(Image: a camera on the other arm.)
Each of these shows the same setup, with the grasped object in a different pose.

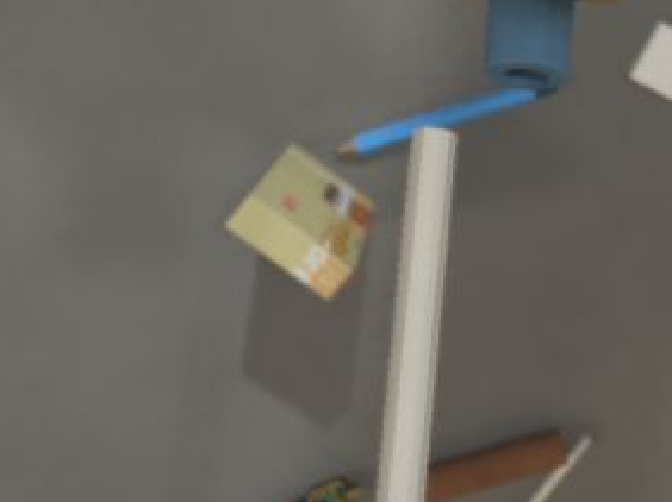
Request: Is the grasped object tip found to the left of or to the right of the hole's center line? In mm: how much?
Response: 10.5 mm left
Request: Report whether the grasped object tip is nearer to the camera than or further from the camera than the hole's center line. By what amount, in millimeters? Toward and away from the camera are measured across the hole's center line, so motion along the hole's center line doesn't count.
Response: 3.0 mm nearer
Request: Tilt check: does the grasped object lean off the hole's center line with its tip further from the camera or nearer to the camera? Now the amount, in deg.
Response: 0 deg
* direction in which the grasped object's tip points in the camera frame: [0.07, -0.98, 0.18]

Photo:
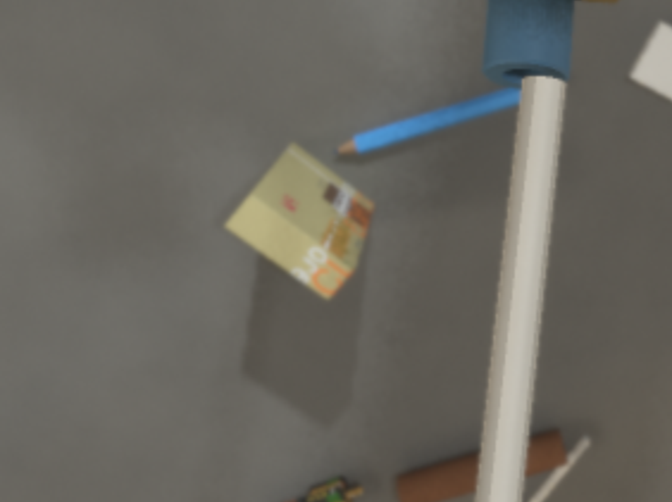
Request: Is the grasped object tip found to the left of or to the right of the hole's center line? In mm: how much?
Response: 2.3 mm right
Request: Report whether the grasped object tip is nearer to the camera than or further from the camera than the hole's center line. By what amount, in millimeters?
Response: 4.6 mm nearer
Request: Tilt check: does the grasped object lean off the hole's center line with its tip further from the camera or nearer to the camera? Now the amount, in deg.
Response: 4 deg nearer
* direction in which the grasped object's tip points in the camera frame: [0.11, -0.99, 0.10]

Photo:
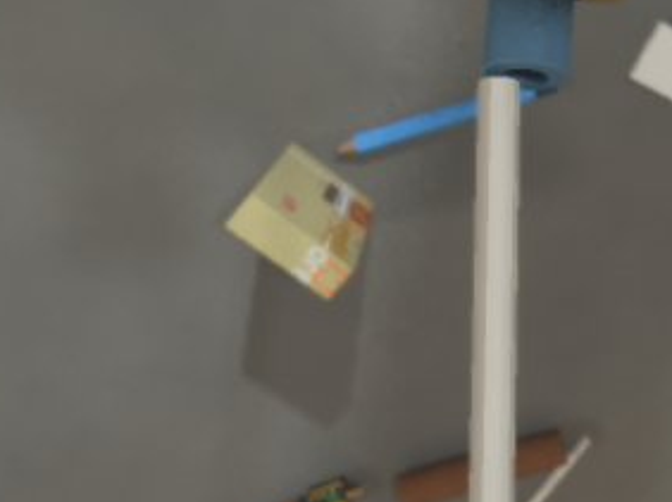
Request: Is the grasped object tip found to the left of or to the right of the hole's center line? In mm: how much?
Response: 3.3 mm left
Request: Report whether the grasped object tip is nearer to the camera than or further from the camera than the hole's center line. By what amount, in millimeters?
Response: 1.3 mm further
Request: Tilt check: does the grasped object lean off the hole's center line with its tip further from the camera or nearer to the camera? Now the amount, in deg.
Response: 2 deg nearer
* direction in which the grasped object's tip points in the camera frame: [0.01, -0.99, 0.14]

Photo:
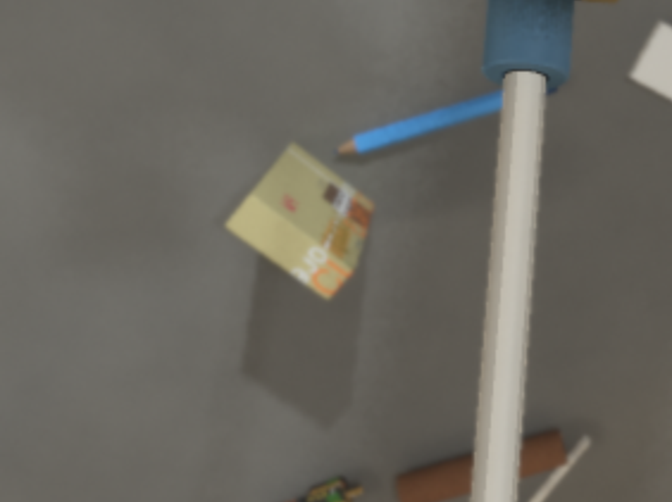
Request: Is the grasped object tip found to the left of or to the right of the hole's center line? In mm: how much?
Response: 0.0 mm
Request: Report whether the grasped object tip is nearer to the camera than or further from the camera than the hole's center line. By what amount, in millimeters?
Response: 0.0 mm
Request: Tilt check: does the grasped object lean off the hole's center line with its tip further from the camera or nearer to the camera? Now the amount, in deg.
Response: 0 deg
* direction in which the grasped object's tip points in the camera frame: [0.07, -0.98, 0.18]
